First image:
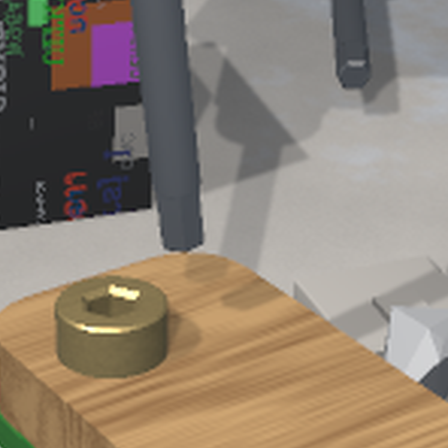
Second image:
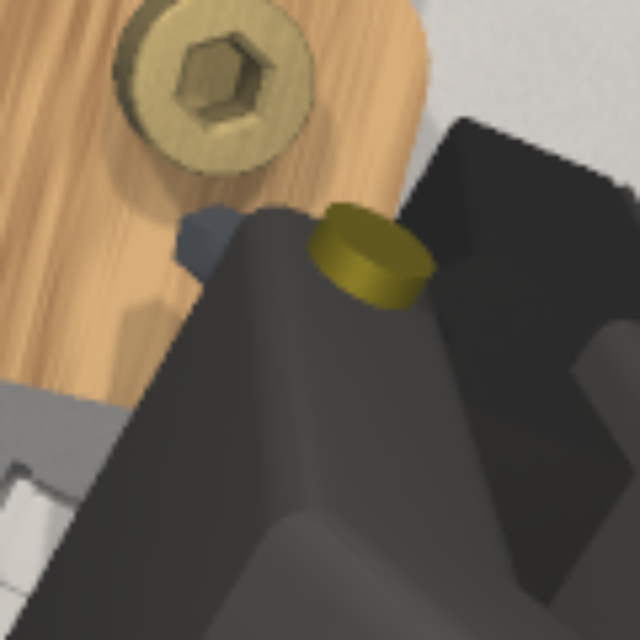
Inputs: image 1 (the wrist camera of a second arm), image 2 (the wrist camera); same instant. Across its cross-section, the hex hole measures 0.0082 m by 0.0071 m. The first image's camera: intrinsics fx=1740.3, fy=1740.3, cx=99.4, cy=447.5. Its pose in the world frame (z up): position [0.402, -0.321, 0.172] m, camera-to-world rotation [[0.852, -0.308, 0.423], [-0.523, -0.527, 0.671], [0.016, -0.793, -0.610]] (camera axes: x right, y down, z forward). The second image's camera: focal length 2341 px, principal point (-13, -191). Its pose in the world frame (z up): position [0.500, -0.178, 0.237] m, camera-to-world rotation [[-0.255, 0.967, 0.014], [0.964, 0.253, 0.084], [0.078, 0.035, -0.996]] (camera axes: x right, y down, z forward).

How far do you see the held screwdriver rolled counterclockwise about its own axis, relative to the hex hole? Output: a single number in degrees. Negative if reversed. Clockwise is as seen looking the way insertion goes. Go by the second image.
2.8

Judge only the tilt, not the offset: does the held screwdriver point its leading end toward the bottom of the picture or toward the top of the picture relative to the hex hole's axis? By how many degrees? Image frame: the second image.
down, 5.9°

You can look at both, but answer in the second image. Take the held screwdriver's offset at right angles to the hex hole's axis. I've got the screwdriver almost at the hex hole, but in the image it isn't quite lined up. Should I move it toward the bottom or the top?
top
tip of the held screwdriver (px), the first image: (182, 242)
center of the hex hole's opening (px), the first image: (111, 301)
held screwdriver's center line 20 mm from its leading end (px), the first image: (170, 123)
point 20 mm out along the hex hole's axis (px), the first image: (108, 180)
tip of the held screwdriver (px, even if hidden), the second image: (209, 243)
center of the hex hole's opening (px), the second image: (225, 84)
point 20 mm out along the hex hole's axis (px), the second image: (286, 125)
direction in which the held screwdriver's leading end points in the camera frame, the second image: [-0.19, 0.05, 0.98]
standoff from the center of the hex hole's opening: 5.9 mm
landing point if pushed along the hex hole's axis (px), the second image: (193, 228)
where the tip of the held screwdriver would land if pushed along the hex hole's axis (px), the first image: (182, 276)
